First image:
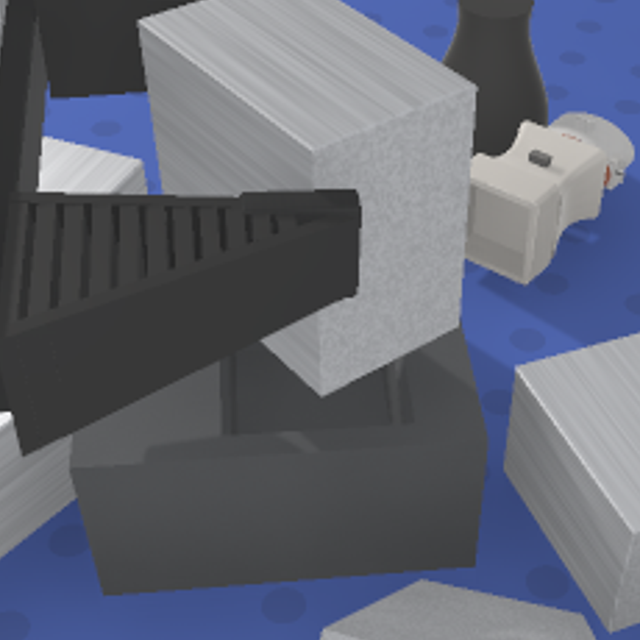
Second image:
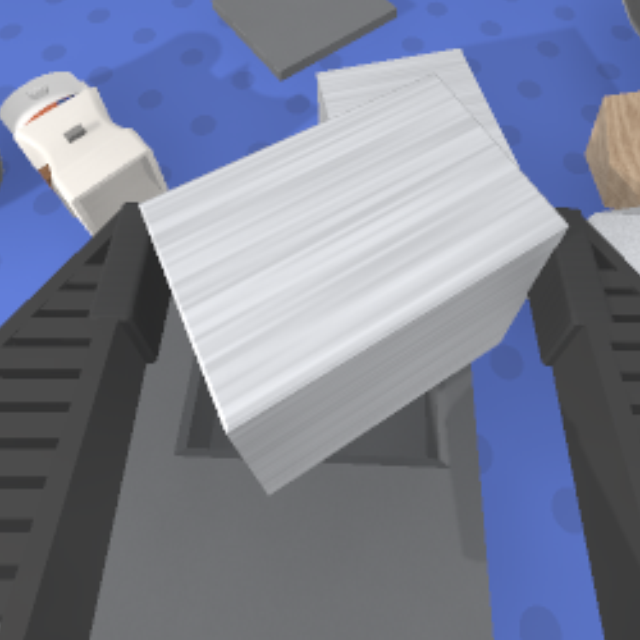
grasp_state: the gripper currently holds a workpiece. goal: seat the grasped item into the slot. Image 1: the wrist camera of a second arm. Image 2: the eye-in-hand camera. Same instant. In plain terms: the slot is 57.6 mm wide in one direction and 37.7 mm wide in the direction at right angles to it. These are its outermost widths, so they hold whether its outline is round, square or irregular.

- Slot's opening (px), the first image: (310, 336)
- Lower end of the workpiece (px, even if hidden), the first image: (312, 294)
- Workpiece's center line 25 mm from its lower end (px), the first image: (308, 195)
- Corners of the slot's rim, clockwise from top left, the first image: (226, 265), (378, 257), (405, 417), (230, 428)
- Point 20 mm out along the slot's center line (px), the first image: (306, 266)
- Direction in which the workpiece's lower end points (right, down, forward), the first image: [-0.03, 0.68, 0.73]
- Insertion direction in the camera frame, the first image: [-0.03, 0.68, 0.73]
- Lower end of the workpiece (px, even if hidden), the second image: (350, 335)
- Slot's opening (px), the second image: (318, 362)
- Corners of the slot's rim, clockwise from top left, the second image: (216, 282), (432, 291), (440, 457), (184, 445)
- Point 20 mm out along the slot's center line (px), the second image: (316, 335)
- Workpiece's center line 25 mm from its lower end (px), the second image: (350, 292)
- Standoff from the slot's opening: 18 mm
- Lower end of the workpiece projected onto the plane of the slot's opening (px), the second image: (349, 360)
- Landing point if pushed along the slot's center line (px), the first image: (315, 357)

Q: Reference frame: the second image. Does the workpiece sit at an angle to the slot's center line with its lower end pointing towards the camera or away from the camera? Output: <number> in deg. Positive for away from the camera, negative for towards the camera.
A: 0

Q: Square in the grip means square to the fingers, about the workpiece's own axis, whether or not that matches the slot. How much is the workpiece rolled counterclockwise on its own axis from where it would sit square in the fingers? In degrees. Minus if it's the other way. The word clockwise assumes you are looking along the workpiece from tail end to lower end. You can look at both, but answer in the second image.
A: 30

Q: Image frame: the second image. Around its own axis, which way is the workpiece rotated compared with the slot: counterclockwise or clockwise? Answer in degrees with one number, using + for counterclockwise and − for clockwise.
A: 32

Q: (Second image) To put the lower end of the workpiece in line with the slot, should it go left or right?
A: Left

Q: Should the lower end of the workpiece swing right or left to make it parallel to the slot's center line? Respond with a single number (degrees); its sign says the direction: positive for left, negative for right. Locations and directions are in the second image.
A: 0

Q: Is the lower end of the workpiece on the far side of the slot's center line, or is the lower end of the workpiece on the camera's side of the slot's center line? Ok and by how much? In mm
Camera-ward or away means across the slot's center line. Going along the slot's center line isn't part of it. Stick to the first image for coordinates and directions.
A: 7 mm to the camera's side

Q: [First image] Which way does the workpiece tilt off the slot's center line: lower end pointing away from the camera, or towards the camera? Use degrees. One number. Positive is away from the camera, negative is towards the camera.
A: 0
